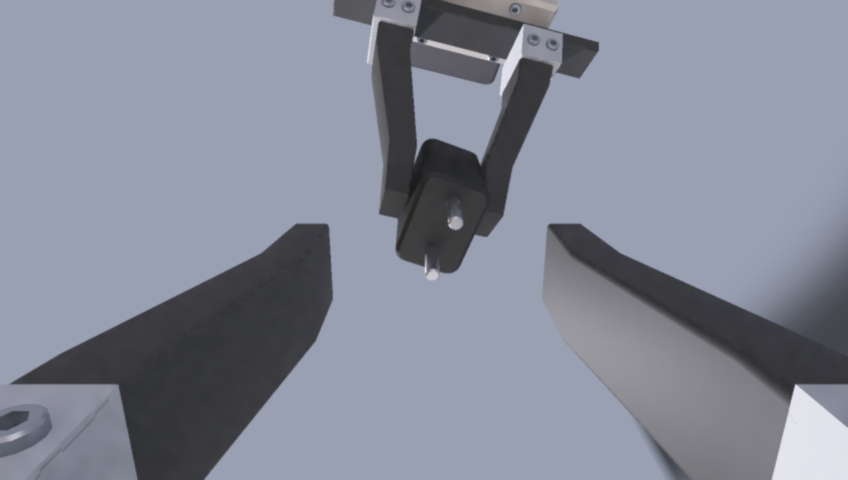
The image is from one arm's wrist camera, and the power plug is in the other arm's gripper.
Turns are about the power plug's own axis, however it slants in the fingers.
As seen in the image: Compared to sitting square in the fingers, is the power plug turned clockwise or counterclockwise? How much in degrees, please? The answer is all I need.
clockwise, 7°
